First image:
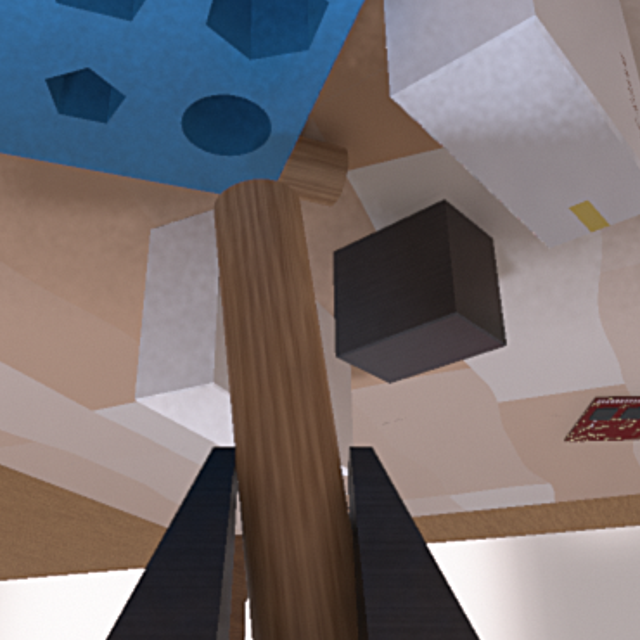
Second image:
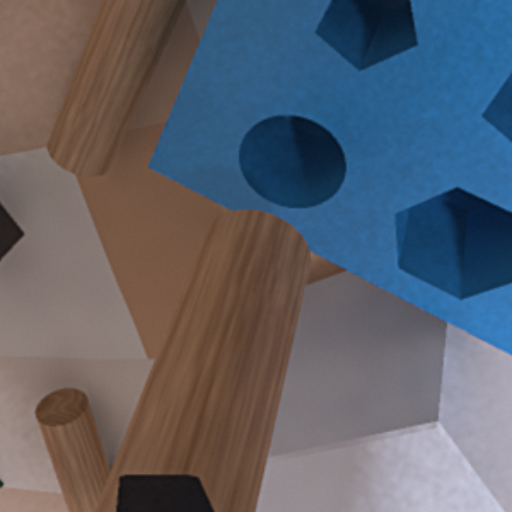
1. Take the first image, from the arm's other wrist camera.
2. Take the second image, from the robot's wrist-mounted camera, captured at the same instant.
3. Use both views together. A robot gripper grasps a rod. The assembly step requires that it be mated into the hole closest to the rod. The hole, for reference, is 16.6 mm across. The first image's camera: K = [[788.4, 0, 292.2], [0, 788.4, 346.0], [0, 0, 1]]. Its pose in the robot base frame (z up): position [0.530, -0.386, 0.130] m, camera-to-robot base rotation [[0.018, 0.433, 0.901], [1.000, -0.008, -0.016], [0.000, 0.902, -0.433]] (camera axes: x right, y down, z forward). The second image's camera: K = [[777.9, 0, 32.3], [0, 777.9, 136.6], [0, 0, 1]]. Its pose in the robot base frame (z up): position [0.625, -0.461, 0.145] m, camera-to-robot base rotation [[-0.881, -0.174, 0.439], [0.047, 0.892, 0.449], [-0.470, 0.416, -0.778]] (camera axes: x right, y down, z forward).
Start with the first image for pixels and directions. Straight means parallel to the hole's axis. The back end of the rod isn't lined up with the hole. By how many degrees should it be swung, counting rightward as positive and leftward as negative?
-6.5°
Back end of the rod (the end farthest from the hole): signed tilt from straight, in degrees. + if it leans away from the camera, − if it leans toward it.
-3.9°
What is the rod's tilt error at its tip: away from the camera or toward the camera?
The tip is off by 3.9° away from the camera.
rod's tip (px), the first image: [257, 208]
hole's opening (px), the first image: [226, 126]
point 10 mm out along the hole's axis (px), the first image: [224, 170]
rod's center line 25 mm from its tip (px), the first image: [272, 331]
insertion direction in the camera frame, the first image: [0.00, -0.90, 0.43]
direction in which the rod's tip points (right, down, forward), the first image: [-0.12, -0.87, 0.48]
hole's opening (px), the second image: [290, 162]
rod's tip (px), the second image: [255, 251]
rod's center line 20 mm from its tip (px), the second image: [224, 353]
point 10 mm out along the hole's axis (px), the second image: [276, 192]
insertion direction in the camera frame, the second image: [0.47, -0.42, 0.78]
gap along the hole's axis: 17.7 mm
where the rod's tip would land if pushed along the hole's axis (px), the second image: [282, 193]
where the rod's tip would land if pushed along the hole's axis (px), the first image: [258, 129]
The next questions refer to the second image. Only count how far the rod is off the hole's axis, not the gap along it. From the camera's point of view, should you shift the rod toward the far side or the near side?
The near side
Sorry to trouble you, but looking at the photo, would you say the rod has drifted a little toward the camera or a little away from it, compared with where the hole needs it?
away
